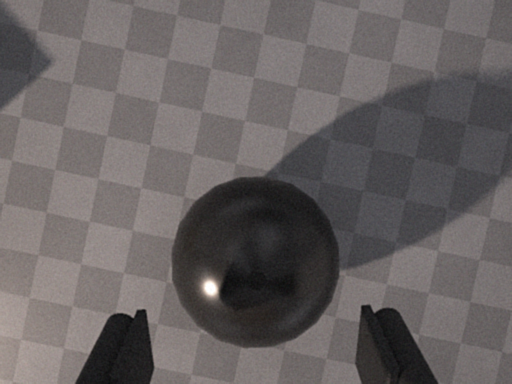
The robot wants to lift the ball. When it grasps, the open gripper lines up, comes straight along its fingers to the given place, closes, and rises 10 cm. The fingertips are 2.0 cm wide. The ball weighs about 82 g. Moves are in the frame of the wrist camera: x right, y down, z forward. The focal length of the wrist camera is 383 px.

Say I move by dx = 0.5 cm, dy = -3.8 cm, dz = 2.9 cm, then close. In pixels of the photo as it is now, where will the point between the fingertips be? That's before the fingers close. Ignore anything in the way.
(269, 196)

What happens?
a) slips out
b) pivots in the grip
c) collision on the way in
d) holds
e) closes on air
c
